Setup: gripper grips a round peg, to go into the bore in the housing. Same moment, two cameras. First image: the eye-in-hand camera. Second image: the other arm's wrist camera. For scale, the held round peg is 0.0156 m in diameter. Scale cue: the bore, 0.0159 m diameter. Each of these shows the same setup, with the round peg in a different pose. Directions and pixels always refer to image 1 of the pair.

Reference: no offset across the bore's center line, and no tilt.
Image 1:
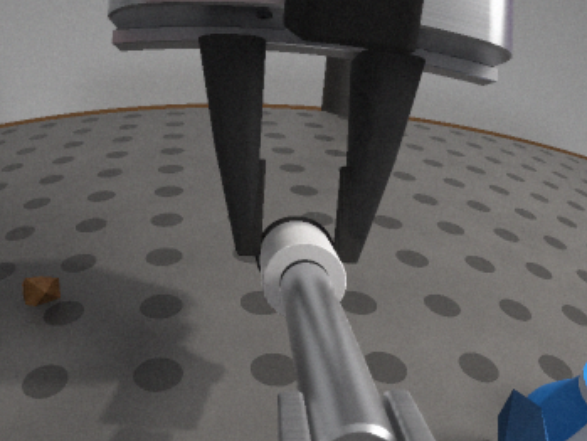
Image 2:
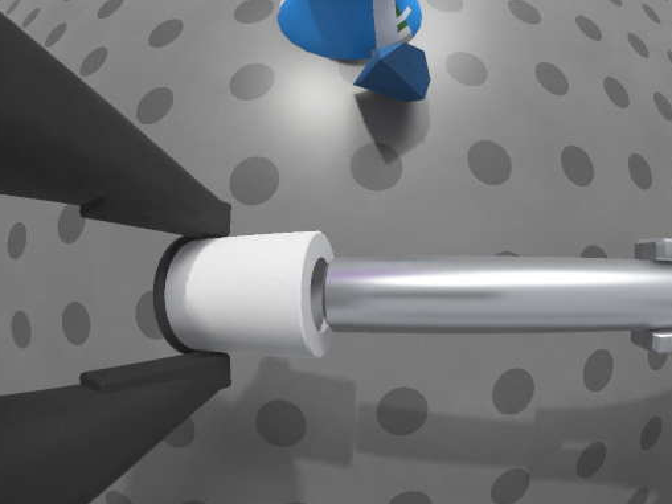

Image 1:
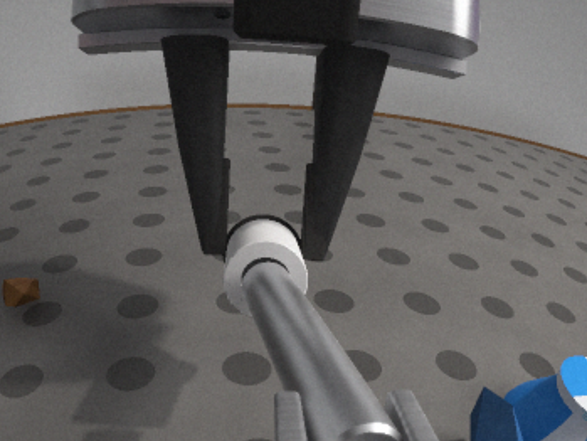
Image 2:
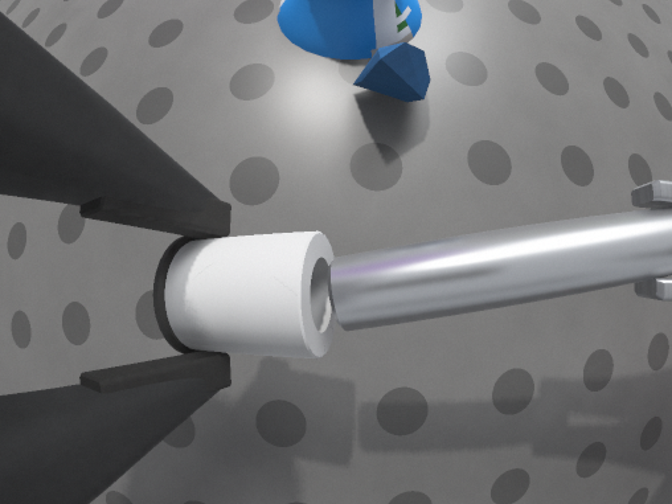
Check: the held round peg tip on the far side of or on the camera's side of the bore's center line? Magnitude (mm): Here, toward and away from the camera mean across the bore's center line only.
0.0 mm

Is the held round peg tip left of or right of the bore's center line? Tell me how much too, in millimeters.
0.0 mm

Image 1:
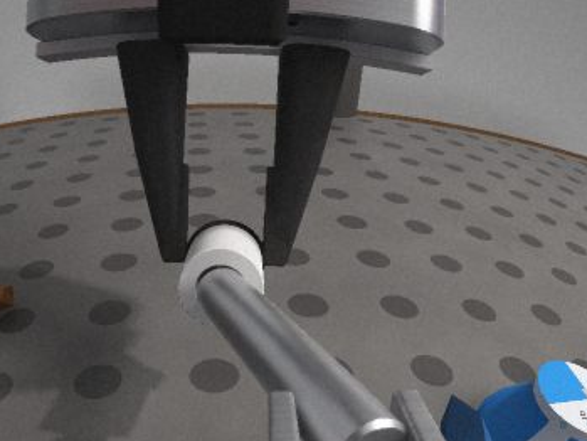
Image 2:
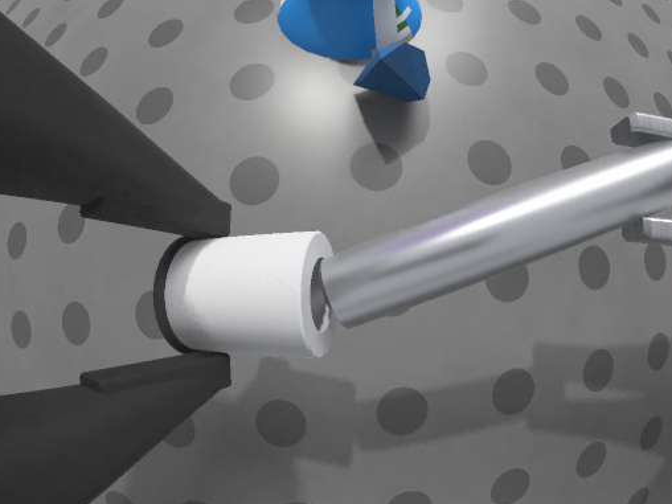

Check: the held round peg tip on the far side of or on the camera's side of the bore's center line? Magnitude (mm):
camera's side, 0.1 mm

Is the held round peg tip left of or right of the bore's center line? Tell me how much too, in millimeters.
0.0 mm
